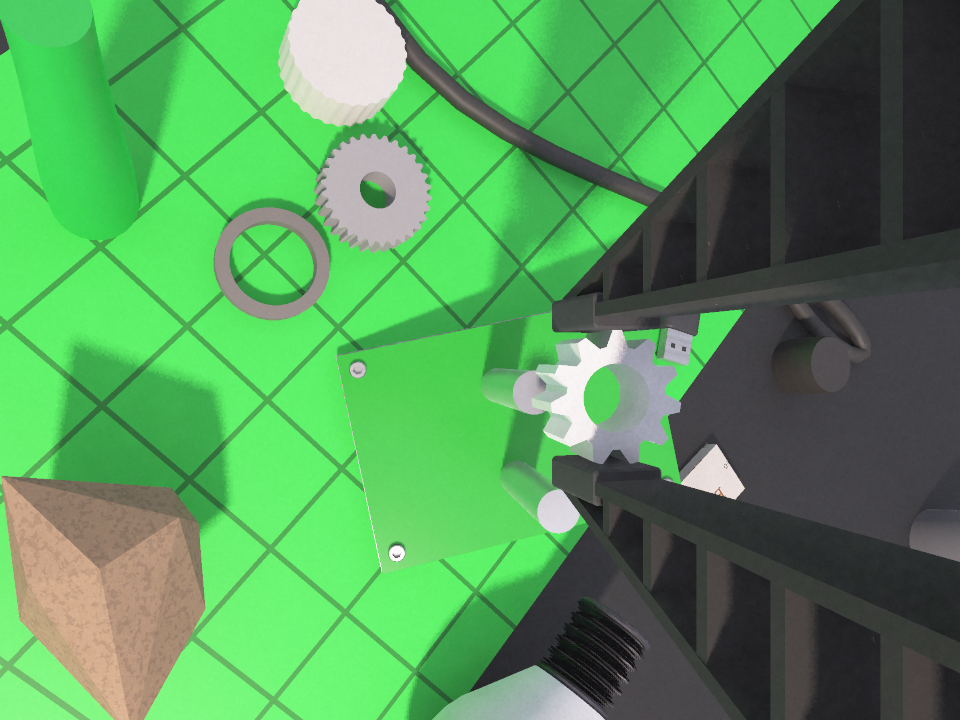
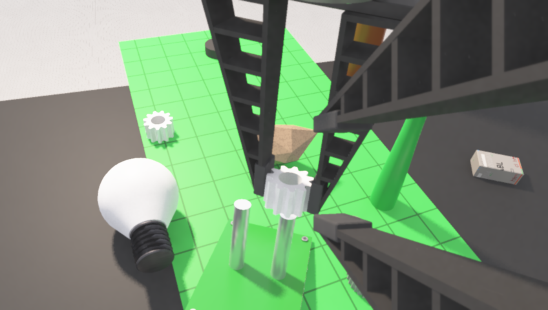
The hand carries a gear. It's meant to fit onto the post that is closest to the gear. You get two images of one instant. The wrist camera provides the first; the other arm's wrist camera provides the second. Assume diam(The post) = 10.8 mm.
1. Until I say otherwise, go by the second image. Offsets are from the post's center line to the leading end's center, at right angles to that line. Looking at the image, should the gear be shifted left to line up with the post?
No

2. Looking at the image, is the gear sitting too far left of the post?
Yes

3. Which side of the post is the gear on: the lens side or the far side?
the lens side
